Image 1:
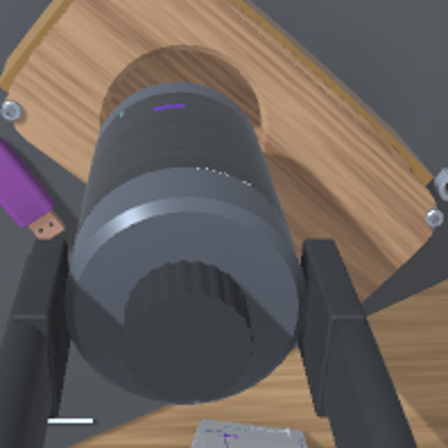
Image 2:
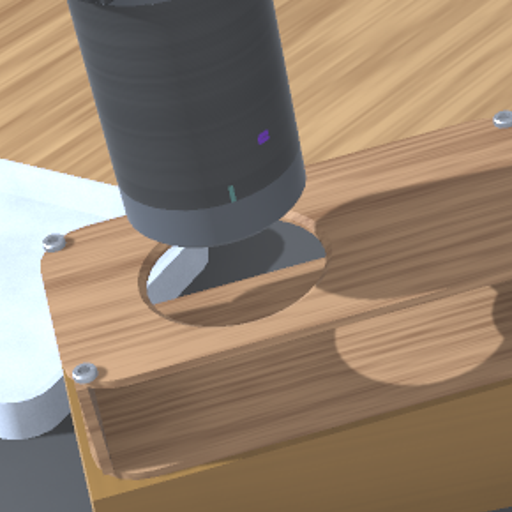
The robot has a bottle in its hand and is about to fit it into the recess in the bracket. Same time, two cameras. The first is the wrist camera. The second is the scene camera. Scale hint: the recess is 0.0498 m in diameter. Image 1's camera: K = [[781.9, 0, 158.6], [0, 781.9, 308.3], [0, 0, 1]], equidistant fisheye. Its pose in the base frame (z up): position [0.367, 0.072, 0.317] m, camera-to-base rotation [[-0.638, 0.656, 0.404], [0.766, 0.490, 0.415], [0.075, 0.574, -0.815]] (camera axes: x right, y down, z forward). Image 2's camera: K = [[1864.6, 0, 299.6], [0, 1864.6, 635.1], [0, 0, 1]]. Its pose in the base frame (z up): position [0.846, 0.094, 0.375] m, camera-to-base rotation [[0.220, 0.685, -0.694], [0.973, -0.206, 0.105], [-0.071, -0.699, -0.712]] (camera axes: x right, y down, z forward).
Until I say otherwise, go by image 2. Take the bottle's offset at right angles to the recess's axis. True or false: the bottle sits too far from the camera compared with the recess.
False
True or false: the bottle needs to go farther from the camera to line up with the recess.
True
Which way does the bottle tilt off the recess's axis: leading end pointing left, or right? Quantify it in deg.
0 degrees
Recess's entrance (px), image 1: x=184, y=126
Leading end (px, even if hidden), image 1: x=177, y=159
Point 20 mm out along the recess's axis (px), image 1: x=186, y=148
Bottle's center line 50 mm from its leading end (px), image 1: x=181, y=235
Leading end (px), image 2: x=216, y=197
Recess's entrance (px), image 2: x=234, y=265
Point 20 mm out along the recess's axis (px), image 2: x=220, y=203
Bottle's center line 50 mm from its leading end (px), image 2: x=176, y=22
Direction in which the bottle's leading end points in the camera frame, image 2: [0.16, 0.68, 0.72]
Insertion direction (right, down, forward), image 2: [0.16, 0.68, 0.72]
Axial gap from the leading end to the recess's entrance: 24.1 mm
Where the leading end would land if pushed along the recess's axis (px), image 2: x=234, y=272
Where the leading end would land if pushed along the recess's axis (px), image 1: x=175, y=132
